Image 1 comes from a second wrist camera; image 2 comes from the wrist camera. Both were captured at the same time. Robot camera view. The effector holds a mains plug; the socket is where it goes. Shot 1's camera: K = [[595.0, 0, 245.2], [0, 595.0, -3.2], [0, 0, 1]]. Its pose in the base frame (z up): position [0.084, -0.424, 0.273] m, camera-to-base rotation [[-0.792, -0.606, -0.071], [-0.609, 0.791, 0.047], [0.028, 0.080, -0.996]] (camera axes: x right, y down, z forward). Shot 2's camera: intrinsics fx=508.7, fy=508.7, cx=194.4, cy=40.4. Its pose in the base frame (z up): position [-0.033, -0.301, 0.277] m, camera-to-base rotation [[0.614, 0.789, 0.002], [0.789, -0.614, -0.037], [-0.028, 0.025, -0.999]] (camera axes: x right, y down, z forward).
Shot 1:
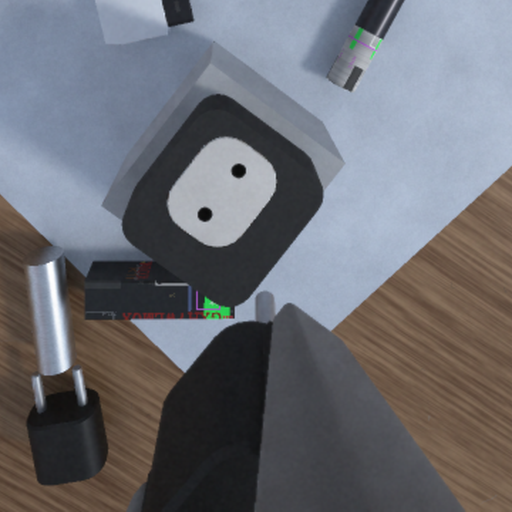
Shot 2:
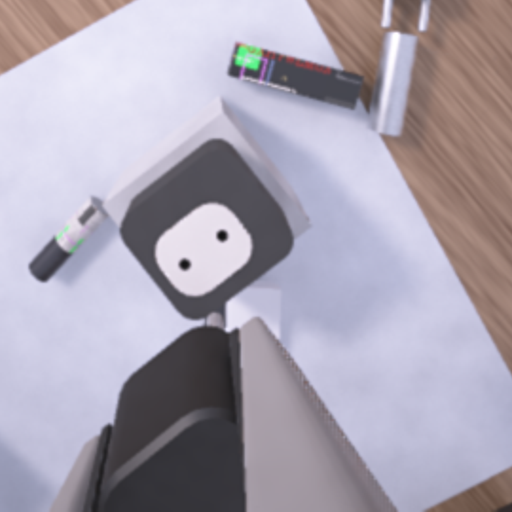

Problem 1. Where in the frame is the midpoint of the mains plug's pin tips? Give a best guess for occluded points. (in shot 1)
[239, 329]
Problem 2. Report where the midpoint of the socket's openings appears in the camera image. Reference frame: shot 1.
[221, 192]
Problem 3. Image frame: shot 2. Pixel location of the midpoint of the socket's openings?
[203, 250]
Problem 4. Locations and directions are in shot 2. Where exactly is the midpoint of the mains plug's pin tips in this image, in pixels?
[186, 342]
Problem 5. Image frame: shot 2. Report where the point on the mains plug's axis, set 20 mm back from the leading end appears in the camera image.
[187, 393]
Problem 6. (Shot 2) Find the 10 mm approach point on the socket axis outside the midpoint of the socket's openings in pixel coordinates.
[203, 261]
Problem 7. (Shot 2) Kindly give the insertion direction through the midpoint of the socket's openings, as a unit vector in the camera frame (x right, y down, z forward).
[0.03, -0.02, 1.00]
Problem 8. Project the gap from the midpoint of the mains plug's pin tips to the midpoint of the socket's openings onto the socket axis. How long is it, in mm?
67.4 mm
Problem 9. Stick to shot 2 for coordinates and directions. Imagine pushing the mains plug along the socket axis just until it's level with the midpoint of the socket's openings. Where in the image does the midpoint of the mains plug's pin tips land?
[194, 238]
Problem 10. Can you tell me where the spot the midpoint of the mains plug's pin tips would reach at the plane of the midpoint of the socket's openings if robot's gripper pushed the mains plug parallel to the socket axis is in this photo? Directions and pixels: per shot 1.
[235, 203]
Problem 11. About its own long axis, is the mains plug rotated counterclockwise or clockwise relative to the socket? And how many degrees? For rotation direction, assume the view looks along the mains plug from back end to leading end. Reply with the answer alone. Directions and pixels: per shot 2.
0 degrees
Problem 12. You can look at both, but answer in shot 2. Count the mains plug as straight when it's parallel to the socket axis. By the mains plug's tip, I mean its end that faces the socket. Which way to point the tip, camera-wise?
Toward the camera.
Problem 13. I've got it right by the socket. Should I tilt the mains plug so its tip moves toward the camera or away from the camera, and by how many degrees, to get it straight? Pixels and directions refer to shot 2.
Tip toward the camera, 2°
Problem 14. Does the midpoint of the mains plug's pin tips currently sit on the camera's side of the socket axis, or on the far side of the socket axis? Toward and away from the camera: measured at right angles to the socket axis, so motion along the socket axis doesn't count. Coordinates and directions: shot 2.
camera's side
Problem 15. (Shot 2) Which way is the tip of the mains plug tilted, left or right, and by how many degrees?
Left, 3 degrees
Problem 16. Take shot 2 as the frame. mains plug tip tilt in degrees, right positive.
-3
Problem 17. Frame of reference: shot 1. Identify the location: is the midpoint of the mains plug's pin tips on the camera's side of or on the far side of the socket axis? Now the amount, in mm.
3.7 mm to the far side
